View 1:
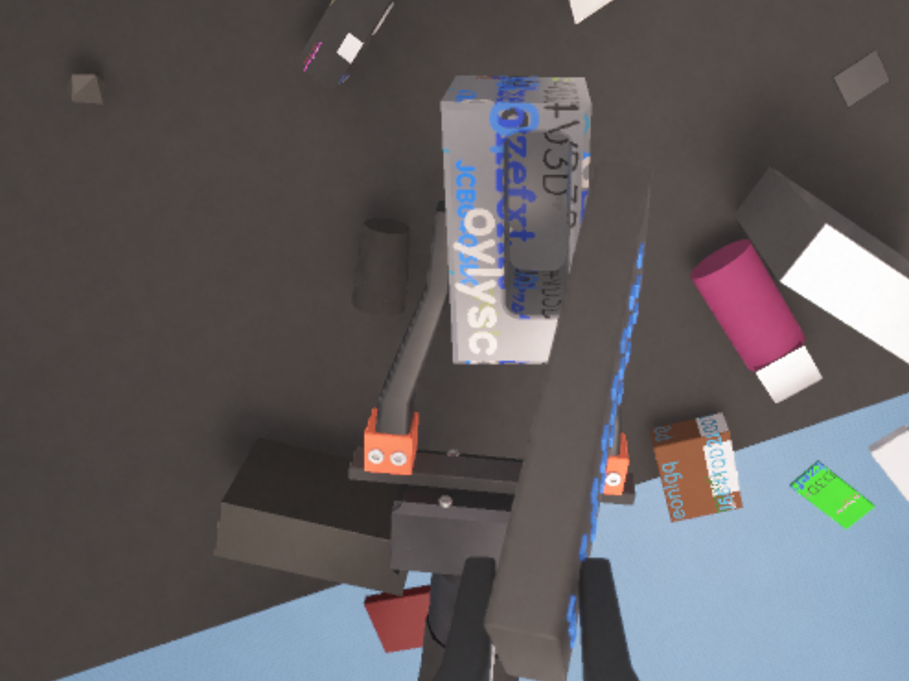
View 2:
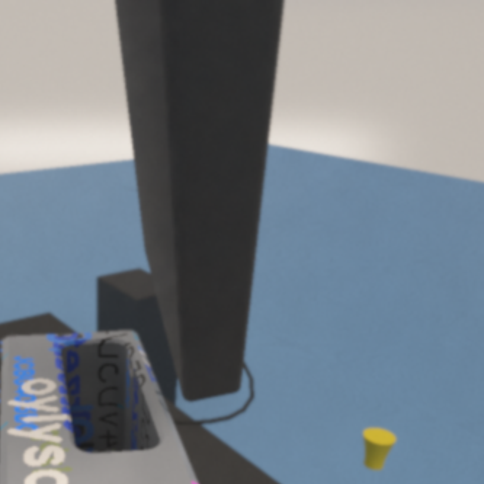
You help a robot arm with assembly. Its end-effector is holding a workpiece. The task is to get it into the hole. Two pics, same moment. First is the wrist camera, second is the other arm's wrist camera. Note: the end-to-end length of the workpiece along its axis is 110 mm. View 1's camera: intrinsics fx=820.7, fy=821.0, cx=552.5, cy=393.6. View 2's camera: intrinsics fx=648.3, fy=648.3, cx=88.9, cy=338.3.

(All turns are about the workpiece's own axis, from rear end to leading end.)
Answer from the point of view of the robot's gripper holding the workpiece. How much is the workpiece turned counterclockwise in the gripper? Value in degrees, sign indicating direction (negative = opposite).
+3
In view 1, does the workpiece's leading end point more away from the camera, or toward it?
Away
